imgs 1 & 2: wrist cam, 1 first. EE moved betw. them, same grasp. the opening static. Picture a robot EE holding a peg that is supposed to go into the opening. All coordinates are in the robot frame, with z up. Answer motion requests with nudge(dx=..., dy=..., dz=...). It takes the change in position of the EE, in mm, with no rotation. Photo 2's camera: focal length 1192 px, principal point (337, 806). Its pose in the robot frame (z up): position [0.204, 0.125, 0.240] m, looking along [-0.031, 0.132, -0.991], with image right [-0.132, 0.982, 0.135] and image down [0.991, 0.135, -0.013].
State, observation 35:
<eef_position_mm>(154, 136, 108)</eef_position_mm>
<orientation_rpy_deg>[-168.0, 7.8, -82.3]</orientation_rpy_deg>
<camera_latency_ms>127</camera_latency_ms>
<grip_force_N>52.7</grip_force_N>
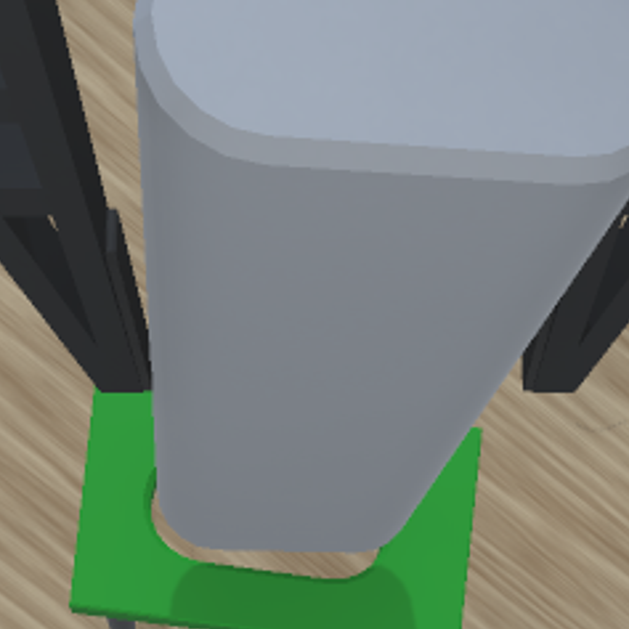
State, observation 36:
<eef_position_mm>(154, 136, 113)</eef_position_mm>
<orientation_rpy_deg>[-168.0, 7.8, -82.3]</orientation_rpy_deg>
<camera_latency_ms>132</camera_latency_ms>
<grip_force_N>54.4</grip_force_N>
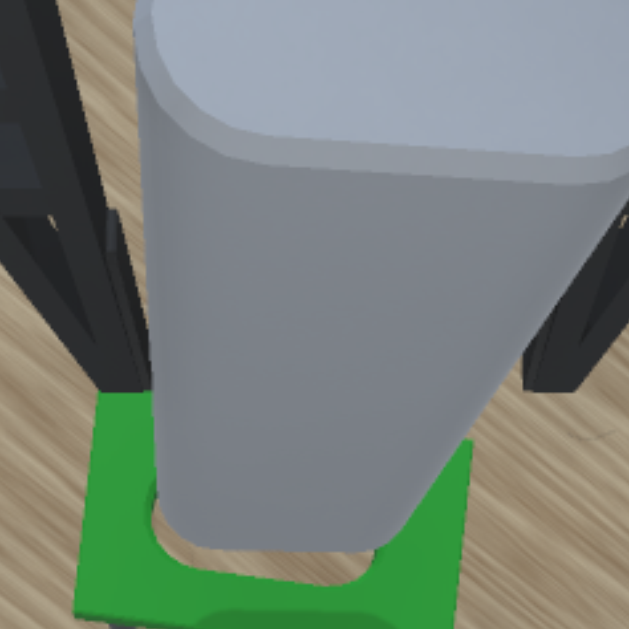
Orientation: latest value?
[-168.0, 7.8, -82.3]
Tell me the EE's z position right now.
113 mm
